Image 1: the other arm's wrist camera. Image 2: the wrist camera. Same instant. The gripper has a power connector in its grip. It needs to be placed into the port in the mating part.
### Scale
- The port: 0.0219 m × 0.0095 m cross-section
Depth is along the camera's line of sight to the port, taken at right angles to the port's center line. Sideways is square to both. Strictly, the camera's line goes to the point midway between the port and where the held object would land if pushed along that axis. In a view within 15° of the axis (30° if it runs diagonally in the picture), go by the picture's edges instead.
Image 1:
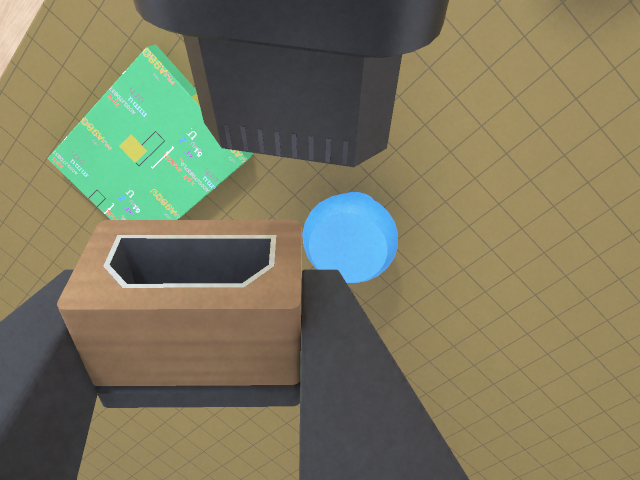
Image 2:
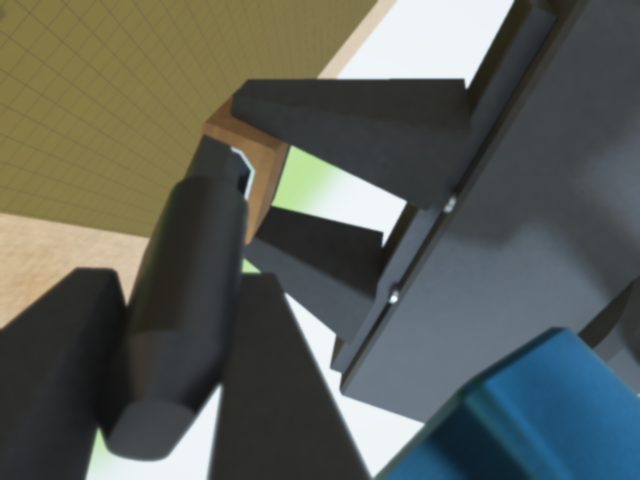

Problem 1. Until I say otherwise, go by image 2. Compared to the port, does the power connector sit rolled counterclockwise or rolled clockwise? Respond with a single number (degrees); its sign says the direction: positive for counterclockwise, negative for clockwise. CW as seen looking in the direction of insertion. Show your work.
Across its tip, its midline runs from [184, 174] to [226, 190]
Matched to the port, that would run from [183, 177] to [227, 187]
So it's rolled about 12° clockwise
=> -12
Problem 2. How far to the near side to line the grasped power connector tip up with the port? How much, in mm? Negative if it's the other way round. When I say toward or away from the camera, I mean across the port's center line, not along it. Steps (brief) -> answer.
Image 2: tip at [206, 182], port at [227, 188]
Image 1: tip at [295, 131], port at [190, 260]
Let g be the gap along the axis, d the offset away from image 2's camera, and s the offset to the right in image 2
s ≈ -4.4 mm
In image 2 it looks 1.7 mm out along the axis: 0.63 g + 0.77 d + 0.02 s = 1.7
In image 1 it looks 14.1 mm across the axis (right is positive): -0.81 d - 0.59 s = 14.1
Solving: g = 20.2 mm, d = -14.2 mm
=> -14.2
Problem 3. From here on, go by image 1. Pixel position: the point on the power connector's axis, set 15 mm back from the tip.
[290, 8]
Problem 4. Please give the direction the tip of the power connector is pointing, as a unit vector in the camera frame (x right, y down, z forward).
[-0.01, 0.56, 0.83]
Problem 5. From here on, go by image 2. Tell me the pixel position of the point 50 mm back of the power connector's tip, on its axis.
[153, 415]
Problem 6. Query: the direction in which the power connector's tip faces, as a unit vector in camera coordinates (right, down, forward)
[-0.03, -0.68, 0.73]
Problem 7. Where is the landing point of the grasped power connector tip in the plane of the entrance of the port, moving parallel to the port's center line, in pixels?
[241, 138]
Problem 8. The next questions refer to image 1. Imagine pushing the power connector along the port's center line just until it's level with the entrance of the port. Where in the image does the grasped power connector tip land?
[297, 262]
